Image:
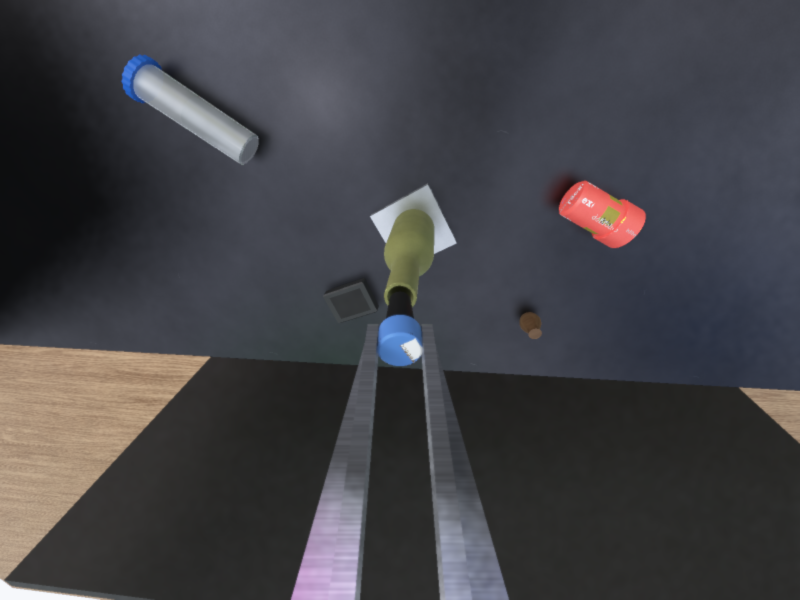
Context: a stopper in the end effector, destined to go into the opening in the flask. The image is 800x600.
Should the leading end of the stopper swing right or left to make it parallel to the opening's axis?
Right

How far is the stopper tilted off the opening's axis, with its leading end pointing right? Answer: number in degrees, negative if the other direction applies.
-6

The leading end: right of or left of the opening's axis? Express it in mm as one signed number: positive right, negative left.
+0.2

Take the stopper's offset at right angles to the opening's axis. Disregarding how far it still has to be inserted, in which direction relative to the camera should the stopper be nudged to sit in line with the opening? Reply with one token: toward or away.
away

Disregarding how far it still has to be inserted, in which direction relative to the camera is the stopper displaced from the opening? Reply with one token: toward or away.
toward

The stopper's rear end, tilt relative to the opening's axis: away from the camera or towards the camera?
Away

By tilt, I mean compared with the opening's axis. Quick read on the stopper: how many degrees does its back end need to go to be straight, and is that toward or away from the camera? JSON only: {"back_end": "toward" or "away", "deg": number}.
{"back_end": "toward", "deg": 4}
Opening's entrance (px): [400, 297]
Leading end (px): [399, 300]
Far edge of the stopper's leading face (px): [398, 309]
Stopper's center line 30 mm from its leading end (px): [399, 338]
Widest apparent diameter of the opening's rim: 26 px
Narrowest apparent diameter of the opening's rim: 23 px
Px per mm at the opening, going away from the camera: 1.6
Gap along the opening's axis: 8.7 mm
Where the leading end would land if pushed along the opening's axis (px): [401, 293]
